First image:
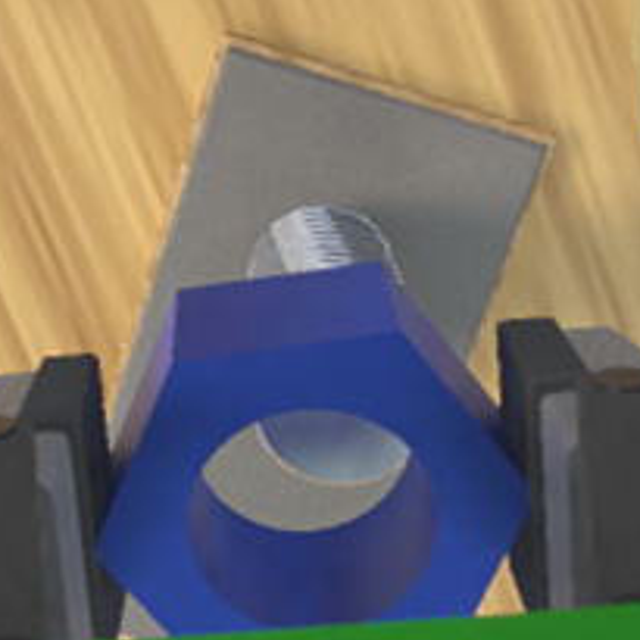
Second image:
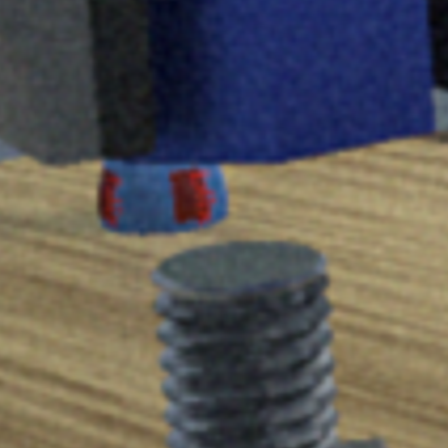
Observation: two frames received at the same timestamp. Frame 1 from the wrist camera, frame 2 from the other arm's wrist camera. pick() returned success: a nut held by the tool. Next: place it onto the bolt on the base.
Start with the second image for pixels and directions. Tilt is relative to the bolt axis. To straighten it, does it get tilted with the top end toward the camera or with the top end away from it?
Top toward
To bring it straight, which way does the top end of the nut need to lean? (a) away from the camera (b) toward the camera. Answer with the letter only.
b
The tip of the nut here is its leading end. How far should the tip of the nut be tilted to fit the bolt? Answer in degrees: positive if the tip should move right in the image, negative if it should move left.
-2°
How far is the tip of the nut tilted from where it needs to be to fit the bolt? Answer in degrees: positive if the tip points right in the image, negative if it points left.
+2°
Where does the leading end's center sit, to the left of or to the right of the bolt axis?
Right
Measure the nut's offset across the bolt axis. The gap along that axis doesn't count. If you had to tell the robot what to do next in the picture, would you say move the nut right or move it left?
I'd say move it left.
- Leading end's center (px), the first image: (302, 432)
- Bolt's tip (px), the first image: (342, 402)
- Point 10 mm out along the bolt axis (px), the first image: (349, 441)
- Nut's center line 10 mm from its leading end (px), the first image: (308, 483)
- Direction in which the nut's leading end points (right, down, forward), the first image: [0.01, -0.29, 0.96]
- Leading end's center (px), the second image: (279, 134)
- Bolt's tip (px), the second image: (239, 262)
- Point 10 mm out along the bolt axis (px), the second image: (232, 173)
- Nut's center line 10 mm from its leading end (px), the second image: (269, 40)
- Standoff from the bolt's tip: 14 mm
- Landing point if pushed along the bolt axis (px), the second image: (288, 261)
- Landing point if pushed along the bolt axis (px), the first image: (297, 378)
